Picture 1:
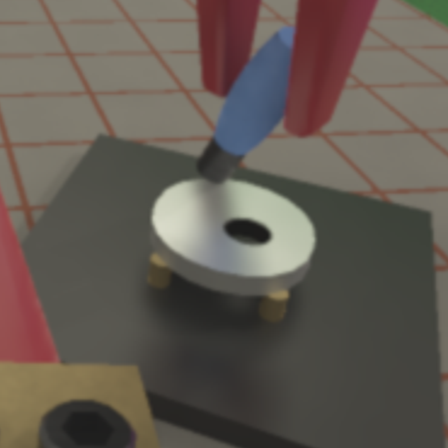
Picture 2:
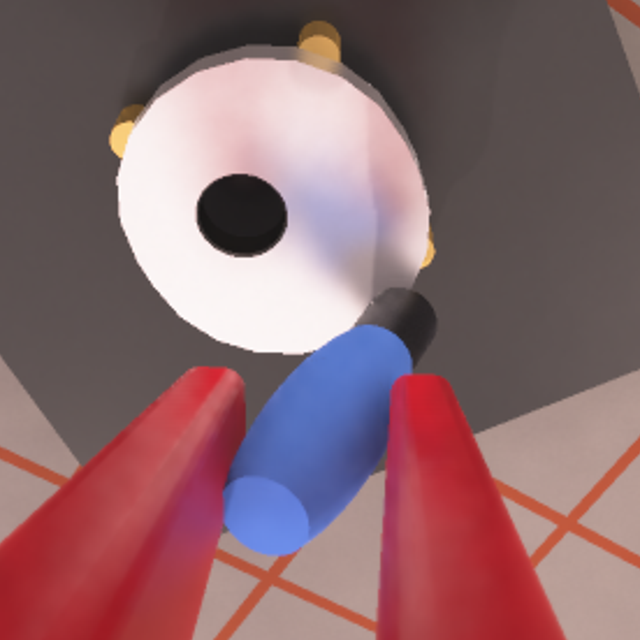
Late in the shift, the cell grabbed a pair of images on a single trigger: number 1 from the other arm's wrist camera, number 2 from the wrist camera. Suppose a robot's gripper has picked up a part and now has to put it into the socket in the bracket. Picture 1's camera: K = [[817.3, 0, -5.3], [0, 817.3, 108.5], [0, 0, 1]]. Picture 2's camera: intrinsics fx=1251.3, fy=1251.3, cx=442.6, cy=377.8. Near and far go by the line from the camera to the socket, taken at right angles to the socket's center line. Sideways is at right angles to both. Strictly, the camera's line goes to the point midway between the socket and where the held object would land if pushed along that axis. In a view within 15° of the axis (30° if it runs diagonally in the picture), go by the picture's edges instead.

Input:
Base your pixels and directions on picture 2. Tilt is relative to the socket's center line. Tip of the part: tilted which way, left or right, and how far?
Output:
21° to the right
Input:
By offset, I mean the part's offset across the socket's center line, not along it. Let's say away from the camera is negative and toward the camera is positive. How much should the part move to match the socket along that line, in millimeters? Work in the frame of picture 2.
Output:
+12.6 mm
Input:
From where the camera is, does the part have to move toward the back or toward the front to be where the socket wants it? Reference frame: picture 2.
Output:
front
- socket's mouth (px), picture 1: (247, 231)
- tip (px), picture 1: (212, 170)
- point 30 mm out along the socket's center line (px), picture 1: (272, 115)
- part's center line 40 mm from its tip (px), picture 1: (290, 53)
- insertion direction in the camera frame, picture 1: [-0.04, 0.89, 0.45]
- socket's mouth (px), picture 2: (241, 216)
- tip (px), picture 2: (404, 318)
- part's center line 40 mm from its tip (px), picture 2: (279, 494)
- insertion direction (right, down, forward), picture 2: [-0.07, -0.52, 0.85]
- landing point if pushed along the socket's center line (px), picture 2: (403, 311)
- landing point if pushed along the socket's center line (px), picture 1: (211, 176)
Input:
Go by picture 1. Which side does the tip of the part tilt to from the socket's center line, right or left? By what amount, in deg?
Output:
left, 18°
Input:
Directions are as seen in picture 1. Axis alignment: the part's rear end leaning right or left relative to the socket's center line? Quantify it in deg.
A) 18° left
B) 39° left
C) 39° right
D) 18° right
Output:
D
